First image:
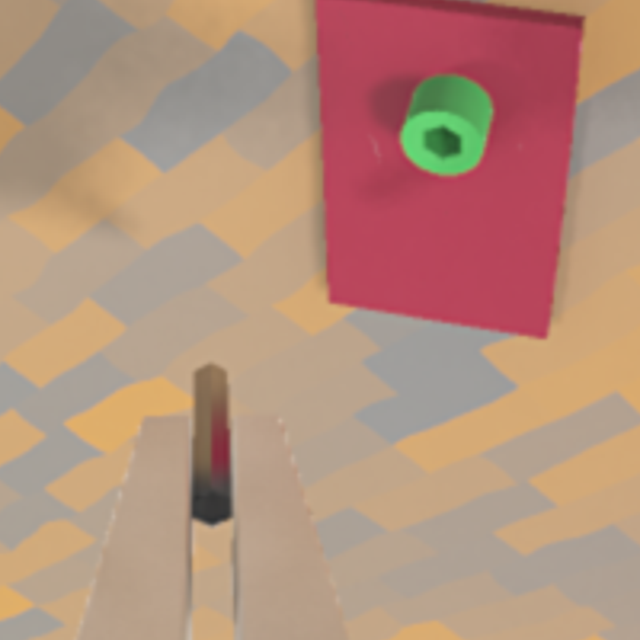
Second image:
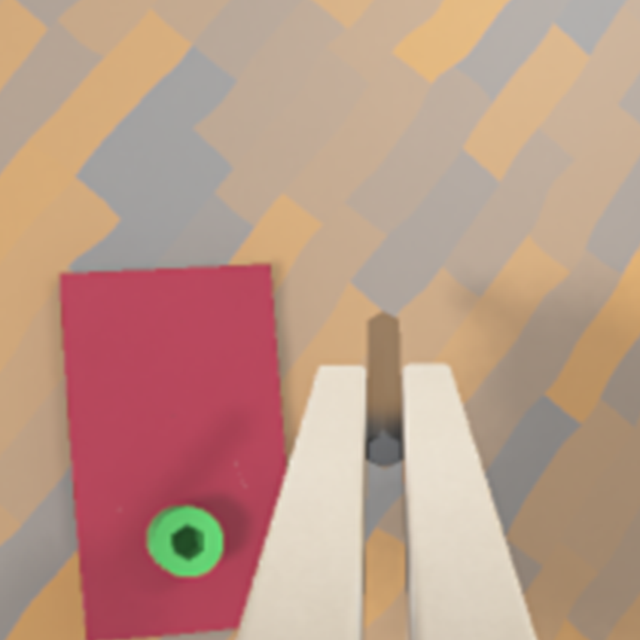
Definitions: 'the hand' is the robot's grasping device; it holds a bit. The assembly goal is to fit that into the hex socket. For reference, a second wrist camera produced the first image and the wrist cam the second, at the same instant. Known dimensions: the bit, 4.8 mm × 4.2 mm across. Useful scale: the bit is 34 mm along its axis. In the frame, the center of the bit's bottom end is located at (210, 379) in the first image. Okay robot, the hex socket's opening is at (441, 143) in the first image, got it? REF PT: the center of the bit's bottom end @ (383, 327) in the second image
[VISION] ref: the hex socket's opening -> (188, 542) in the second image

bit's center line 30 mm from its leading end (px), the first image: (211, 493)
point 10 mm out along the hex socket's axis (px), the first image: (425, 202)
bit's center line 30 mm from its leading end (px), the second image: (384, 435)
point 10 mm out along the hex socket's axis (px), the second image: (201, 547)
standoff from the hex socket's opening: 19.1 mm
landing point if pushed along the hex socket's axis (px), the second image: (343, 337)
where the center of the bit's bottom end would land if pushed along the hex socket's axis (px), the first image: (253, 270)

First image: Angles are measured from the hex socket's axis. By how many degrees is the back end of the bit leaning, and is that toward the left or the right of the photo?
10°, toward the right.

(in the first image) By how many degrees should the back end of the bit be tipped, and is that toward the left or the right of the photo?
10°, toward the left.

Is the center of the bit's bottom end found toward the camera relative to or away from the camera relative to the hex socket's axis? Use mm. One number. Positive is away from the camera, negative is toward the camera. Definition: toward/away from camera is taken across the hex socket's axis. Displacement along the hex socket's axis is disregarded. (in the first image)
32.5

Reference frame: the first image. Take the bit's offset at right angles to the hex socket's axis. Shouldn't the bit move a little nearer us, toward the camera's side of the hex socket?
Yes

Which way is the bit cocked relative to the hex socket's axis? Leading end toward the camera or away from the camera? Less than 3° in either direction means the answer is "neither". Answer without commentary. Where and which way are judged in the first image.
away

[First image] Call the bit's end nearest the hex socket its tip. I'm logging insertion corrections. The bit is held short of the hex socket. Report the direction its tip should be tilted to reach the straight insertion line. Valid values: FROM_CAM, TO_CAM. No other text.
TO_CAM

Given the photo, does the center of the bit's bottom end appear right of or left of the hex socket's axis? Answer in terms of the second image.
right

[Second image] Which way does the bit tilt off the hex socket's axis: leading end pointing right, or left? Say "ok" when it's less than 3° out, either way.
right

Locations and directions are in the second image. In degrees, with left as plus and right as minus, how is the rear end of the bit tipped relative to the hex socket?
+15°
